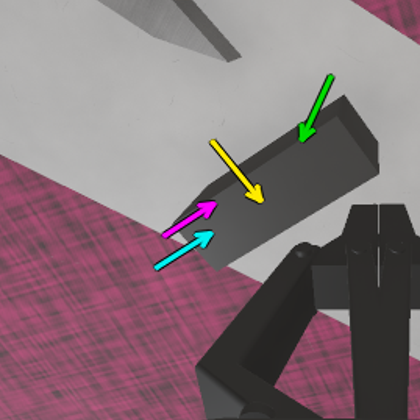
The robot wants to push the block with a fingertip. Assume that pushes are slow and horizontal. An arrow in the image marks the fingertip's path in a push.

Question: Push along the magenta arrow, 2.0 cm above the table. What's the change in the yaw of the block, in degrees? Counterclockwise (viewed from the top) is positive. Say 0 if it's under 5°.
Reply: 0
